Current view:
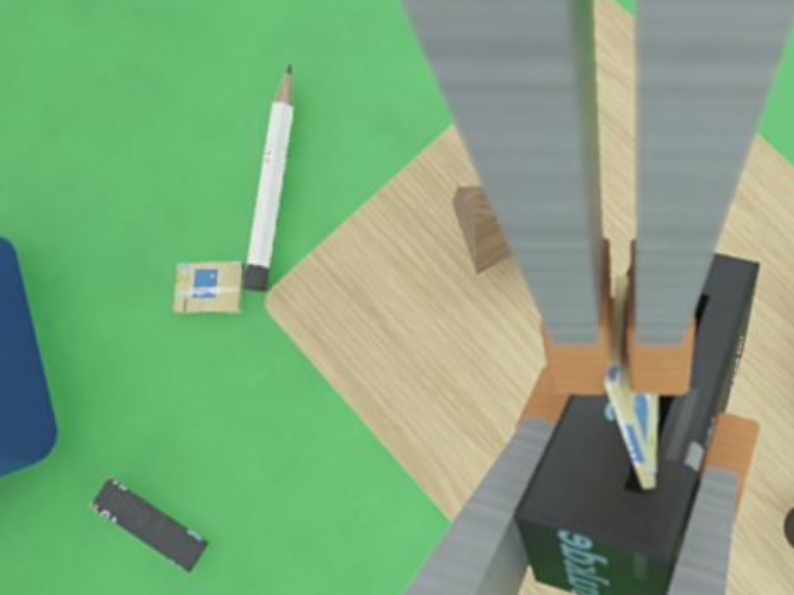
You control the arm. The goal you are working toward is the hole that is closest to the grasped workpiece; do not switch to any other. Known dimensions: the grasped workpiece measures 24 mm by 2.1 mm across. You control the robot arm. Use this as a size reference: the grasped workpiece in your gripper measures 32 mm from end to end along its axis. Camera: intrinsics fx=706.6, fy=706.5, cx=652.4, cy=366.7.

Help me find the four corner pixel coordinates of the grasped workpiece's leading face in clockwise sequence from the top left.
[648, 387], [658, 386], [654, 487], [643, 488]
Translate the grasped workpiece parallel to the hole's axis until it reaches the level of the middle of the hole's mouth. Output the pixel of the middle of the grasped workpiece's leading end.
[651, 437]
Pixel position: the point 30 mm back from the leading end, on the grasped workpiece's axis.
[619, 333]
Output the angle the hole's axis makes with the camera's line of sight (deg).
31°
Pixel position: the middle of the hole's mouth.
[651, 436]
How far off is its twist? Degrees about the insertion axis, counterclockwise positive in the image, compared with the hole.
+16
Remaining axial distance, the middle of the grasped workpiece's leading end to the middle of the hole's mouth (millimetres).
1 mm
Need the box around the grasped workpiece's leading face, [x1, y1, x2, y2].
[643, 386, 658, 488]
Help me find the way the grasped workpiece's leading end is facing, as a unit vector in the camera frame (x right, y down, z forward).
[0.18, 0.63, 0.75]
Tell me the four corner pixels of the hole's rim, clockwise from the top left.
[661, 384], [677, 388], [640, 494], [622, 489]
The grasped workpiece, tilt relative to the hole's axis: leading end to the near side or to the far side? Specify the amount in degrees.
near side, 3°
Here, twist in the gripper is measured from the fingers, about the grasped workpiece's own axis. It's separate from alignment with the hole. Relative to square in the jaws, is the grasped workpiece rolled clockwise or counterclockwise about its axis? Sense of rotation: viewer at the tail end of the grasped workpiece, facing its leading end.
clockwise
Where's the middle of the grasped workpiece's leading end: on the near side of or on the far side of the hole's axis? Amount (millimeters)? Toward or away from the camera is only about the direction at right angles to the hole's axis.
0 mm
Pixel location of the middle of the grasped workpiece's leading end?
[651, 434]
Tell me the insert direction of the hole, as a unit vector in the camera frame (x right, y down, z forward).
[-0.02, 0.60, 0.80]
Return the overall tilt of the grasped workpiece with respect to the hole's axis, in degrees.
12°
